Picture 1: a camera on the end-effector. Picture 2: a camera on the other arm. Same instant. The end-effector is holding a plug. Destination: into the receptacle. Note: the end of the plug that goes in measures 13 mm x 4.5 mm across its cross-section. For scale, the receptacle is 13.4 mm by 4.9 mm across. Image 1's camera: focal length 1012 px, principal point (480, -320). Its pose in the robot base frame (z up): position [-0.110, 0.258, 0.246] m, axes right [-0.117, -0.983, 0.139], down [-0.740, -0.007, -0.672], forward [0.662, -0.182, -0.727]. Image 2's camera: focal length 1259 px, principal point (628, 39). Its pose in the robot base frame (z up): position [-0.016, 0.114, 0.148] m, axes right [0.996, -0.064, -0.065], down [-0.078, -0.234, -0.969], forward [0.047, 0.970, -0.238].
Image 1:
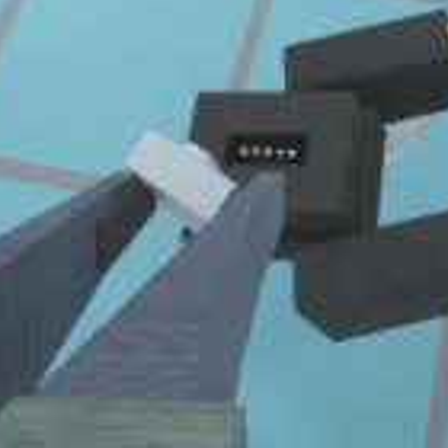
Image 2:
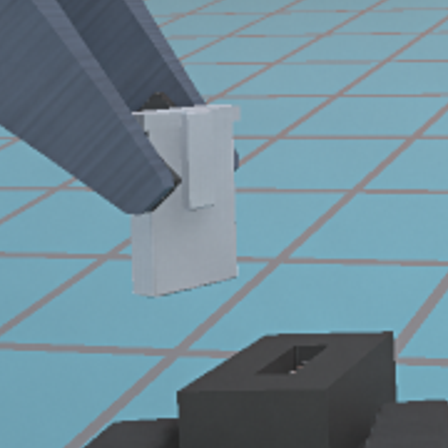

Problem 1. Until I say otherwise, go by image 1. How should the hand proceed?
Twist the plug 26.9 deg anticlockwise, as seen from its back end. Shift the plug 1.7 mm to the right and 14.1 mm toward the top of the picture. Then guide it straight in.
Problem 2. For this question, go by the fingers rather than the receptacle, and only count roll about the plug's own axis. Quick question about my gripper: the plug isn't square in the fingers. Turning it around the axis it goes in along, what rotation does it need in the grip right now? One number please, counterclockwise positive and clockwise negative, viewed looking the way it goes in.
26.9°
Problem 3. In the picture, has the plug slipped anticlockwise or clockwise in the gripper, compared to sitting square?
clockwise
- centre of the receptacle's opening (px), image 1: (265, 148)
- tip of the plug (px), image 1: (224, 230)
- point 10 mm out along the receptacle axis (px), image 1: (249, 126)
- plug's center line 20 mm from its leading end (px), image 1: (185, 181)
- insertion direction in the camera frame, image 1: [0.09, 0.68, 0.73]
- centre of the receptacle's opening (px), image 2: (293, 359)
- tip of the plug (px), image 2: (186, 286)
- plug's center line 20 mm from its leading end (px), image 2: (181, 131)
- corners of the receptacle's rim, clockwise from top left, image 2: (253, 374), (294, 345), (330, 345), (292, 373)
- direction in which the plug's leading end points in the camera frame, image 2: [0.02, 1.00, 0.03]
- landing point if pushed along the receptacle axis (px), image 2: (190, 359)
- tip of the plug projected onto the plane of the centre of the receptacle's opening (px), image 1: (241, 247)
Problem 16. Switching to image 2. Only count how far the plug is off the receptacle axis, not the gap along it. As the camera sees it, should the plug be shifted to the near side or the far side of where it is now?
the near side
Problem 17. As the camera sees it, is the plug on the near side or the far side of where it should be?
the far side
